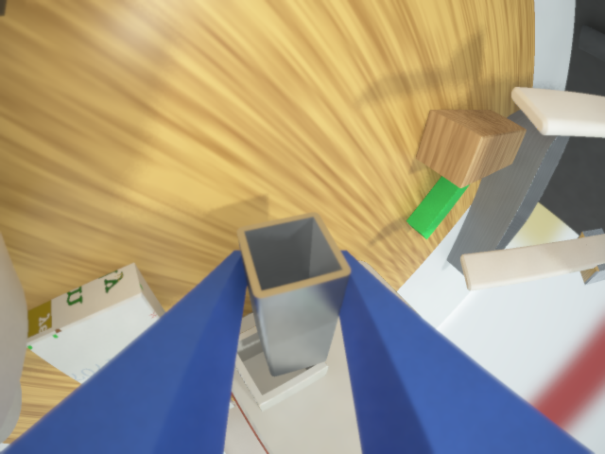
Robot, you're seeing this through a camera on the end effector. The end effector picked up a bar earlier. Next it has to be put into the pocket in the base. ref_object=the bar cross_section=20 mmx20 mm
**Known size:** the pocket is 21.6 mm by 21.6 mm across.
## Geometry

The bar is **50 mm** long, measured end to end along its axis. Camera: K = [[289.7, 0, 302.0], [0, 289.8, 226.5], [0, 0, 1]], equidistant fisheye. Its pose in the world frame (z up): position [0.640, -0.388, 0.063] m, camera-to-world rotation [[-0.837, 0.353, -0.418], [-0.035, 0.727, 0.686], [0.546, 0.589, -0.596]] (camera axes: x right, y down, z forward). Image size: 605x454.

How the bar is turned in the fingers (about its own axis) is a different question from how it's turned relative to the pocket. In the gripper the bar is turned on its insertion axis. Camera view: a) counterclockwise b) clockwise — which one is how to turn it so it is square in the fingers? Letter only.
b

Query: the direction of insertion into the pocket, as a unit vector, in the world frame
[-0.01, 1.00, 0.00]

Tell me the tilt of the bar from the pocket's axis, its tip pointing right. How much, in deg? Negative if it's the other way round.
0

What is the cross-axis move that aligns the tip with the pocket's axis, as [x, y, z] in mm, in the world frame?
[7.1, 0.0, 0.2]

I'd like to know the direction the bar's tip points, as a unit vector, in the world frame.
[-0.01, 1.00, 0.00]

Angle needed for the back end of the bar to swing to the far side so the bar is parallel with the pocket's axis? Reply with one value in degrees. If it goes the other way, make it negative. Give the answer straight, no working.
0

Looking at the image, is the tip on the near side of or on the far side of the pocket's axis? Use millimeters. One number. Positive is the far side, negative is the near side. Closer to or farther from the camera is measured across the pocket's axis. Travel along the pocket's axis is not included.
3

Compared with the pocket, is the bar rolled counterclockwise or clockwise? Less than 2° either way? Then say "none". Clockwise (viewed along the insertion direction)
Clockwise

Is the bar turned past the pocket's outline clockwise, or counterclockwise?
clockwise

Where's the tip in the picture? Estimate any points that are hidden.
[290, 344]

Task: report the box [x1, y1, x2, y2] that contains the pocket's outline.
[232, 318, 317, 395]

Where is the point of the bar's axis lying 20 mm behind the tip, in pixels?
[290, 317]

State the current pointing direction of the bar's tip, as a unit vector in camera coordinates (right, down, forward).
[-0.03, 0.72, 0.69]

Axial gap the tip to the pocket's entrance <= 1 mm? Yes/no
Yes

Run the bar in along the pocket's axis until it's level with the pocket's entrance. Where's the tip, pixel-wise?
[290, 344]

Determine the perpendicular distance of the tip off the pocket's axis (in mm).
7 mm
